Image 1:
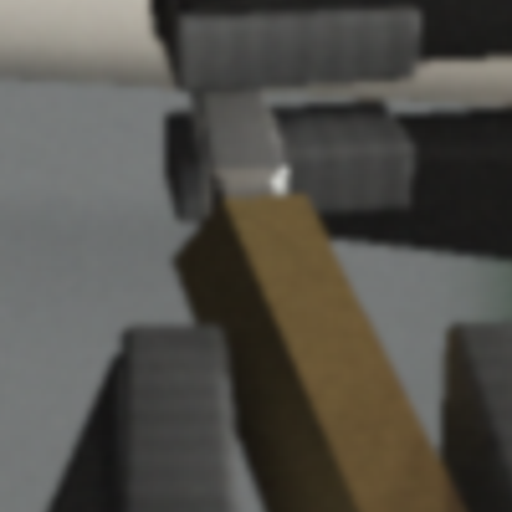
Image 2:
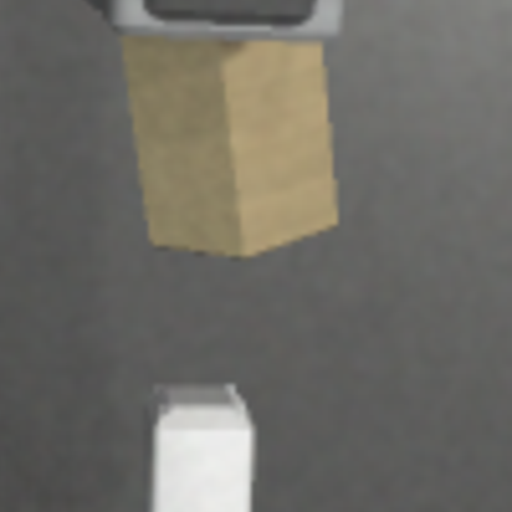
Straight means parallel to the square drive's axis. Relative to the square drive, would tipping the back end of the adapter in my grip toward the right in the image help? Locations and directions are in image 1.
No
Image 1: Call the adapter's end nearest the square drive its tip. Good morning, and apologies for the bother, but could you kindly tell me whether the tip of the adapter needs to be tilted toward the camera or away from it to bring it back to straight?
Away
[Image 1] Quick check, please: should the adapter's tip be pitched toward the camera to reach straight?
No
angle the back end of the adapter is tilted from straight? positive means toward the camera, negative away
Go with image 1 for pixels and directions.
-11.8°
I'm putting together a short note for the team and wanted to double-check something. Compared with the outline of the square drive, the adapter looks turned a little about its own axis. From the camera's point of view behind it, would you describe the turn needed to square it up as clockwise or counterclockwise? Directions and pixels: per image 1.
Clockwise
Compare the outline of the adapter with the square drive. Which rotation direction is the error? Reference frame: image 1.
Counterclockwise
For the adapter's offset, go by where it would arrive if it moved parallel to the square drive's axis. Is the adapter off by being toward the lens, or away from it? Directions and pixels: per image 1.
Toward the lens, 2.6 mm.
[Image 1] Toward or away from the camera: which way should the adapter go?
Away from the camera
